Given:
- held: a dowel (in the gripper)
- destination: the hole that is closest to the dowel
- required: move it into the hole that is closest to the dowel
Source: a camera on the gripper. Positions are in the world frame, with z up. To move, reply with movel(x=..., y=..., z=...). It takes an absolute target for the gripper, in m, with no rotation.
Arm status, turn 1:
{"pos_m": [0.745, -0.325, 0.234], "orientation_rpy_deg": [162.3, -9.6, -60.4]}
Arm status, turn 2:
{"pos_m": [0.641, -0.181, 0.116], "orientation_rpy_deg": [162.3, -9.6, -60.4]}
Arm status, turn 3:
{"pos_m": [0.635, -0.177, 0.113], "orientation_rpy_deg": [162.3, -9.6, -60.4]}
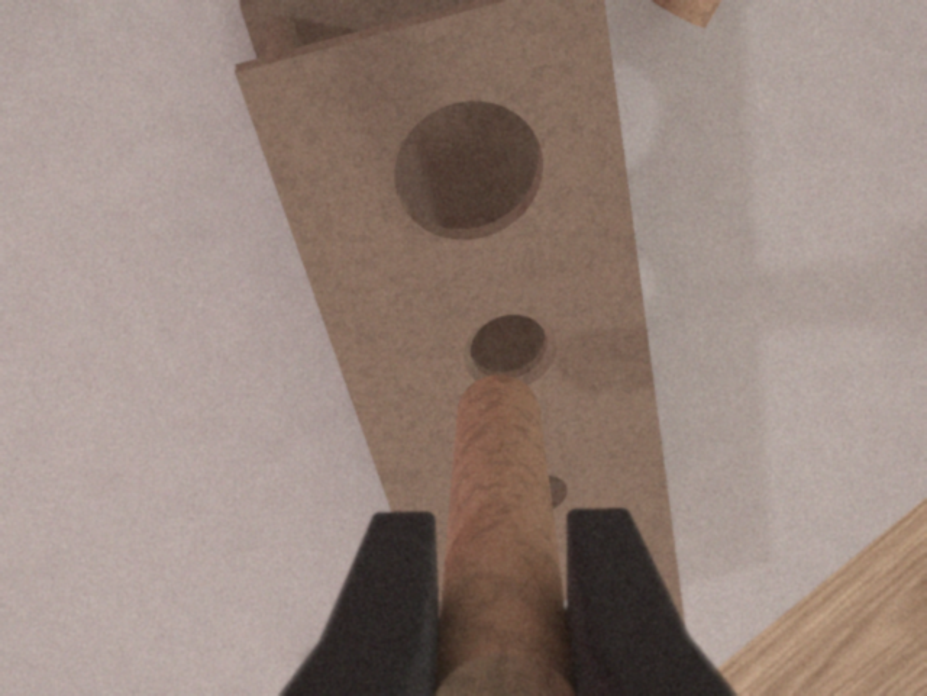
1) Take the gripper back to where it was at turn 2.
movel(x=0.641, y=-0.181, z=0.116)
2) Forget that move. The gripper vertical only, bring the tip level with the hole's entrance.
movel(x=0.635, y=-0.177, z=0.091)
